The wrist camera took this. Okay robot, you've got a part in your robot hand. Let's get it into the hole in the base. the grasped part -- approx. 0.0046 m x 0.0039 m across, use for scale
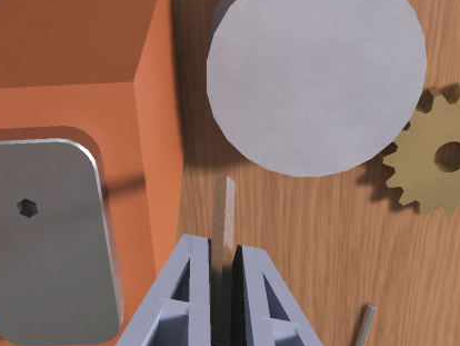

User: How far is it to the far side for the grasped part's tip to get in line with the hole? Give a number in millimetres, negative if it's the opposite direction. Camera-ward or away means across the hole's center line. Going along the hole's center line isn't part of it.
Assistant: 20.1
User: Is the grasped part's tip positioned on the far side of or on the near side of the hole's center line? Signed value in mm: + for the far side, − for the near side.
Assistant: -20.1
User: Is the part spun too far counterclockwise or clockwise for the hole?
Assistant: Clockwise
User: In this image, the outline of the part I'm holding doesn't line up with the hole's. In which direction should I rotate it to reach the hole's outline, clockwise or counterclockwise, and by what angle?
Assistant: Counterclockwise, 16.1°.
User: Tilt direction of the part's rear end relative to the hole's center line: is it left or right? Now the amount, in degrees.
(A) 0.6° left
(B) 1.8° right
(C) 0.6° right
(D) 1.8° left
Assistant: D
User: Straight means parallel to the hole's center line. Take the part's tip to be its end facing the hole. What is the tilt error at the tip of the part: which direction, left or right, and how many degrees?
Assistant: Right, 1.8°
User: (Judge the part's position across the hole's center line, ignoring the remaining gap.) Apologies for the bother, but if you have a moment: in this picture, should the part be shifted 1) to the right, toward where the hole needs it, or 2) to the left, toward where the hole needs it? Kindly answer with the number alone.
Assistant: 2
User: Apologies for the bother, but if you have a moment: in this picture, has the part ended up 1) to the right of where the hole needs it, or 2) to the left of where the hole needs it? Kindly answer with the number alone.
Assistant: 1
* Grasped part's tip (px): (224, 184)
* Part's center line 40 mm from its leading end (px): (218, 298)
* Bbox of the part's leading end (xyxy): [214, 174, 234, 193]
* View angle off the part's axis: 26.9°
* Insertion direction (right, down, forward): [0.00, -0.56, 0.83]
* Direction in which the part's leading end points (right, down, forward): [0.03, -0.56, 0.83]
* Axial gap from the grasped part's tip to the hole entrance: 5.6 mm
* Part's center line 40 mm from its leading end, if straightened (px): (226, 298)
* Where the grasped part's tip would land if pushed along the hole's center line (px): (224, 172)
